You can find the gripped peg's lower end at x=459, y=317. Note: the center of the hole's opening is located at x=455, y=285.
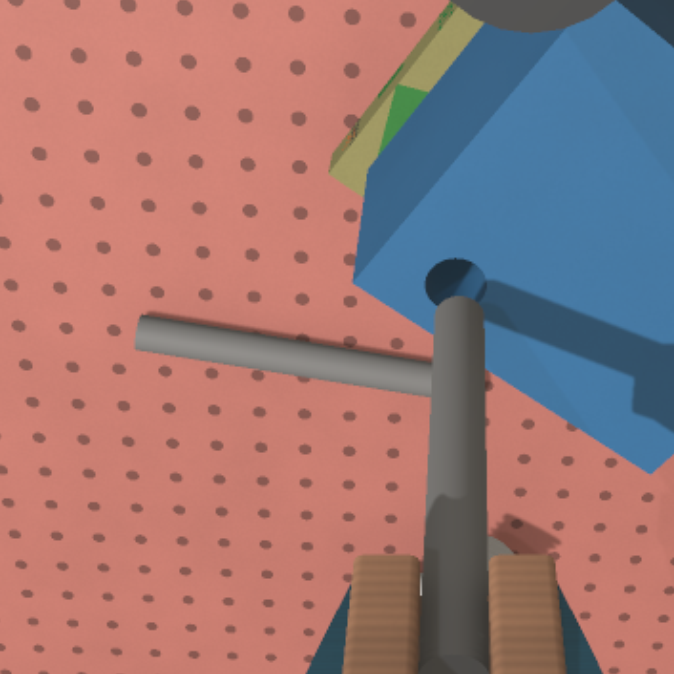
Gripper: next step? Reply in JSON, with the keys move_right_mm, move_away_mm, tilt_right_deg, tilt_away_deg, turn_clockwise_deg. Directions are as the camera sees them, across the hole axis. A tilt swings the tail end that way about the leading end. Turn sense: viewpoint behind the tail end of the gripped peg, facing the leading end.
{"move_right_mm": -0.6, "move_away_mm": -0.8, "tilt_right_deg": 1, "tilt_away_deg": 0, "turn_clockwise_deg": 0}
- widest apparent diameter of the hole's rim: 62 px
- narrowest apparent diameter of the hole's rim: 53 px
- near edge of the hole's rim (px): x=455, y=258
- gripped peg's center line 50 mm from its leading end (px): x=456, y=504
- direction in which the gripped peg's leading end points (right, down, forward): [0.01, -0.58, 0.82]
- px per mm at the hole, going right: 5.5
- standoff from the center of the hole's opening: 9.7 mm
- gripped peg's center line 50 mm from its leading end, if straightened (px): x=460, y=504
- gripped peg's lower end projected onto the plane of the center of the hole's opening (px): x=459, y=288
